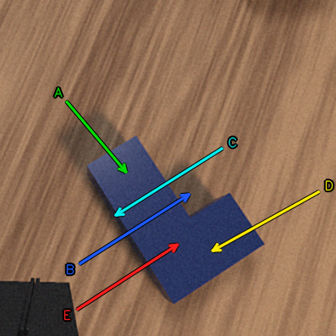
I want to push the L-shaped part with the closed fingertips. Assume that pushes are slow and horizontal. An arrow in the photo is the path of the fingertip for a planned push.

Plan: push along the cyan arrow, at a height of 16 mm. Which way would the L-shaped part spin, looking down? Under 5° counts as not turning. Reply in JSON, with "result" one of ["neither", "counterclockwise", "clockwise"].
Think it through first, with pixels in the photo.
The push goes from [222, 148] to [116, 215].
In the photo, it goes mostly left.
The center of mass is at [166, 221].
The push's line passes above the center of mass.
Pushing left, above the center of mass, turns it counterclockwise.
Answer: {"result": "counterclockwise"}
